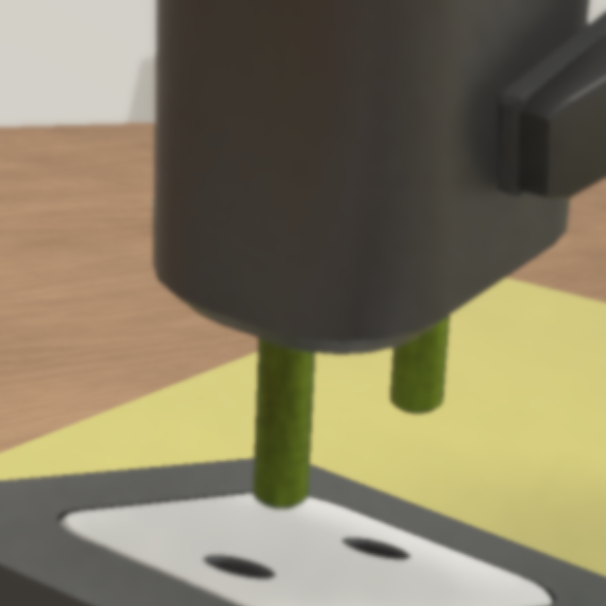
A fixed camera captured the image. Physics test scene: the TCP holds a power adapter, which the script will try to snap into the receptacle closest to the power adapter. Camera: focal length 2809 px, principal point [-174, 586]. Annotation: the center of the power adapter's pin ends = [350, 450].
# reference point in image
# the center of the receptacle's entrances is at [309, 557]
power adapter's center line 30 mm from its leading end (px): [370, 93]
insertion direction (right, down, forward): [-0.19, 0.94, 0.29]
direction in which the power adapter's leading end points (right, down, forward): [0.05, 0.84, 0.53]
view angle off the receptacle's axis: 76°
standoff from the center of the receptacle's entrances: 9 mm
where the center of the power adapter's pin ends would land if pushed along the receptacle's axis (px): [323, 556]
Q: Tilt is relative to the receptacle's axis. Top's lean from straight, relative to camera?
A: 18° toward the camera.
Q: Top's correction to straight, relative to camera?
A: 18° away from the camera.
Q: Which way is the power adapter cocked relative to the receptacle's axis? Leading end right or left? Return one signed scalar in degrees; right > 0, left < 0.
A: 9
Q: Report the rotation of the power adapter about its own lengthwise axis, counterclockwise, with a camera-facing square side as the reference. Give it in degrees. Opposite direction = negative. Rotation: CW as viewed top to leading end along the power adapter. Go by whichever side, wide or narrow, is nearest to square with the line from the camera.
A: -32
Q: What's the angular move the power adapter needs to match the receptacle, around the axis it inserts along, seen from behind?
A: 3 degrees clockwise
